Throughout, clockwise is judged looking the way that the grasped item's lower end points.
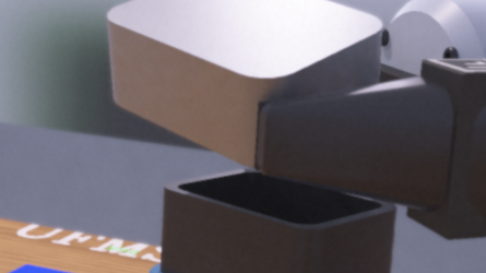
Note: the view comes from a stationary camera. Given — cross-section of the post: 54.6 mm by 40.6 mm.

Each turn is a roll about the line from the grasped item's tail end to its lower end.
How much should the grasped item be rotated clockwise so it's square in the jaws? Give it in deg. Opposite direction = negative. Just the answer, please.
23.5
